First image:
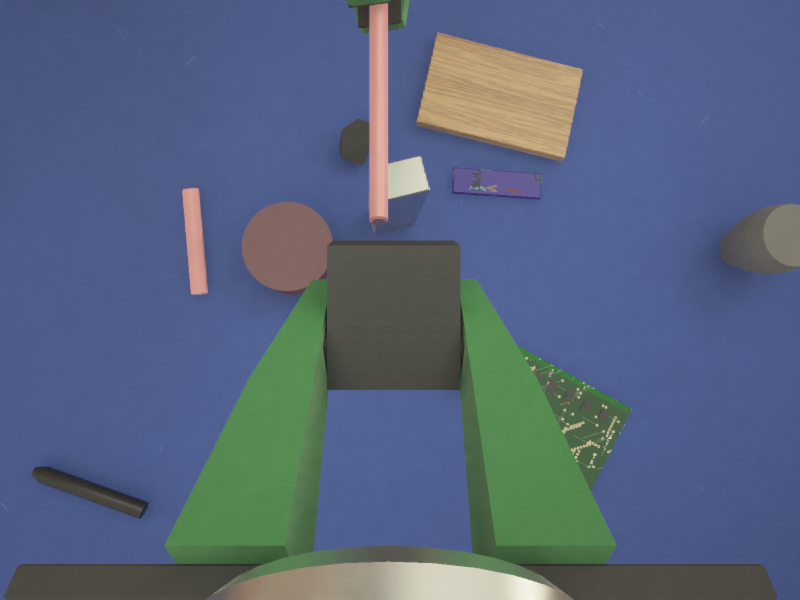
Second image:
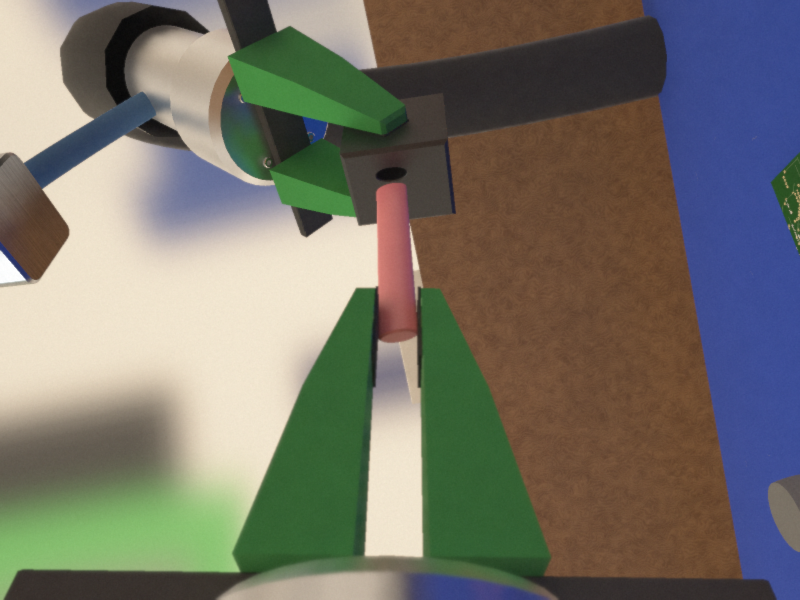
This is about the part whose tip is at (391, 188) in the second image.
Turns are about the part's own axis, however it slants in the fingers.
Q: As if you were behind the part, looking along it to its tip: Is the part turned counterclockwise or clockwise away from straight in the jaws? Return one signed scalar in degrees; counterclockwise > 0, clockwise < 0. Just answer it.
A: 12.9
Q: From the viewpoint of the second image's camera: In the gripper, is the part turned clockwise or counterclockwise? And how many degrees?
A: Counterclockwise, 12.9°
